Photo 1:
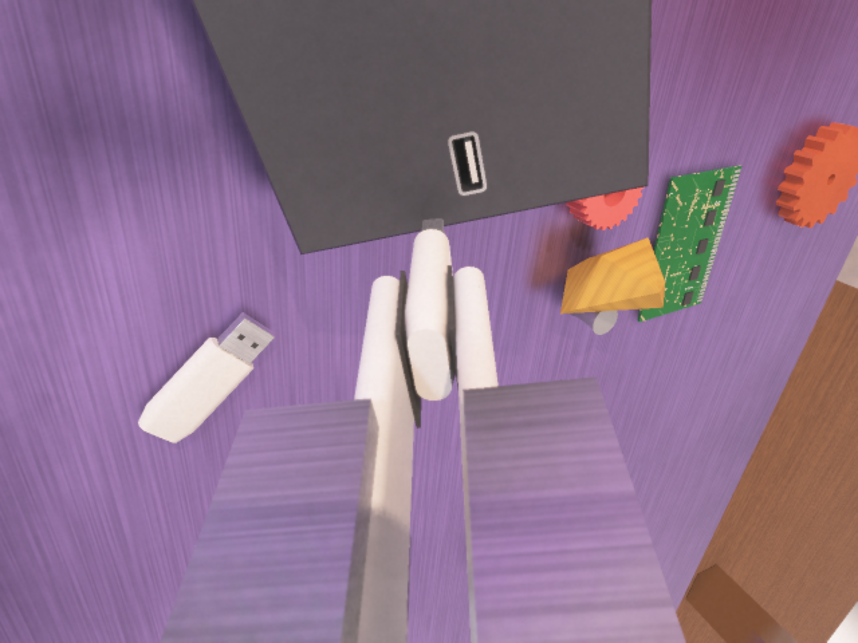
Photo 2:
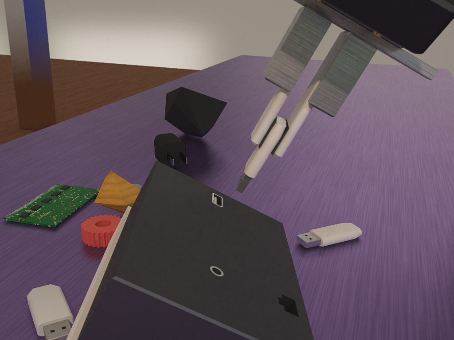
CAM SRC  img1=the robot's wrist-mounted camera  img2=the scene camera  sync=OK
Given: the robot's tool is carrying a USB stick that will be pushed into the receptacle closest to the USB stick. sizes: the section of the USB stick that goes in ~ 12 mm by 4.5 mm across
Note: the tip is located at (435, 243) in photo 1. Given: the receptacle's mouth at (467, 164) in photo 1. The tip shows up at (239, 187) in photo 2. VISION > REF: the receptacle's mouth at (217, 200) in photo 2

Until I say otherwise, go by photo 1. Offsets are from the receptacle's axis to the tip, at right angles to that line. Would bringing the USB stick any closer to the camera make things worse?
No
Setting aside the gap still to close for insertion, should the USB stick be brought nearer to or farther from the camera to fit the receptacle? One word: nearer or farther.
nearer
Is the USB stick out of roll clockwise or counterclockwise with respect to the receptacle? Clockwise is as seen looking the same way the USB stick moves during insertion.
clockwise
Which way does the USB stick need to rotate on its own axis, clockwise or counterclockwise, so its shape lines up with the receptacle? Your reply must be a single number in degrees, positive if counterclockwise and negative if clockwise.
5
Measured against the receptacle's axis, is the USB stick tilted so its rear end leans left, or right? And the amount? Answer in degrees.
1° left
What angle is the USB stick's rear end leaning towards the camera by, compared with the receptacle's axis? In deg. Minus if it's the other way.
6
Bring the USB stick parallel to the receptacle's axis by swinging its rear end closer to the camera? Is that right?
no
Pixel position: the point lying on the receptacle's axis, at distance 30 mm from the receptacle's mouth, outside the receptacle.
(476, 229)
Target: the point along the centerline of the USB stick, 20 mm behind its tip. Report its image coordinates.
(434, 284)
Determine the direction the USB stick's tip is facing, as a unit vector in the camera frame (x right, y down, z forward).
[0.02, -0.53, 0.85]
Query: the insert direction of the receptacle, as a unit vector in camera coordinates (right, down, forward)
[-0.01, -0.62, 0.79]
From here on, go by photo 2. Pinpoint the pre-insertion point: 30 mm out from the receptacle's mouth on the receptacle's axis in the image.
(243, 155)
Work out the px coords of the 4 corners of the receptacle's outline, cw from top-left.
(213, 193), (221, 197), (221, 206), (213, 202)
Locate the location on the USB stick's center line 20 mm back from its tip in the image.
(257, 160)
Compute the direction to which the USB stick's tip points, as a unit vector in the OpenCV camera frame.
[-0.48, 0.79, 0.39]
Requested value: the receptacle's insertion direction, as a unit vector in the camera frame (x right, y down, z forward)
[-0.48, 0.83, 0.30]
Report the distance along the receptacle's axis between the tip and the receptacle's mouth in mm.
8.1 mm
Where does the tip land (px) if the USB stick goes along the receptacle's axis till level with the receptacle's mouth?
(233, 198)
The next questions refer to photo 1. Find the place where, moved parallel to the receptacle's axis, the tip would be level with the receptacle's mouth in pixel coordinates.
(435, 226)
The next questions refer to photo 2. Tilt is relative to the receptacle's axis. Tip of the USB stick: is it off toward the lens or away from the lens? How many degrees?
Away from the lens, 6°
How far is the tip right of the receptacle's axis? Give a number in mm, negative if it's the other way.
7.2
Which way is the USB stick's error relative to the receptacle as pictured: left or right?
Right
